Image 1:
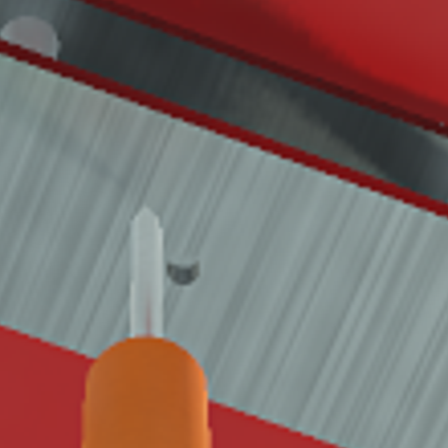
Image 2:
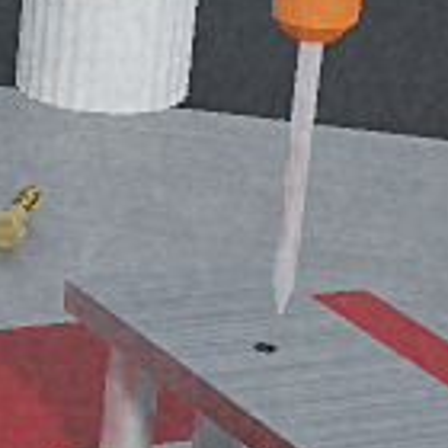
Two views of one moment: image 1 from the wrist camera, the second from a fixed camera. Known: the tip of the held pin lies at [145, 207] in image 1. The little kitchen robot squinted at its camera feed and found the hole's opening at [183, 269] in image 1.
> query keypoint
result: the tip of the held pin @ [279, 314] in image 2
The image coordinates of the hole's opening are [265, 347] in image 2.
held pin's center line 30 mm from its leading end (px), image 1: [145, 401]
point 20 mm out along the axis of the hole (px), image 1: [187, 395]
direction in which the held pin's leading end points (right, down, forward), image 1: [0.00, -0.25, 0.97]
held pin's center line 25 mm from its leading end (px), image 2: [309, 55]
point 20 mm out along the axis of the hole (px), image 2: [289, 139]
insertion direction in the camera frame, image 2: [-0.03, 0.91, 0.41]
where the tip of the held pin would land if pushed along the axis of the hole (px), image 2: [278, 325]
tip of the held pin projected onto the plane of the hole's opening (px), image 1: [146, 202]
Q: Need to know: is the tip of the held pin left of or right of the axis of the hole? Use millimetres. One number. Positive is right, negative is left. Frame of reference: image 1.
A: -2.8
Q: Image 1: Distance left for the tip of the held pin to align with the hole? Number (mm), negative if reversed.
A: -2.8
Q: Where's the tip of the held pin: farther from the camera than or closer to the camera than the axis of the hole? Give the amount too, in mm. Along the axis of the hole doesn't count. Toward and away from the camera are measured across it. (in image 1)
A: closer, 5.5 mm
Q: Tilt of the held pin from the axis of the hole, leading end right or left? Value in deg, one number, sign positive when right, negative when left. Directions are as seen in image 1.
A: 0
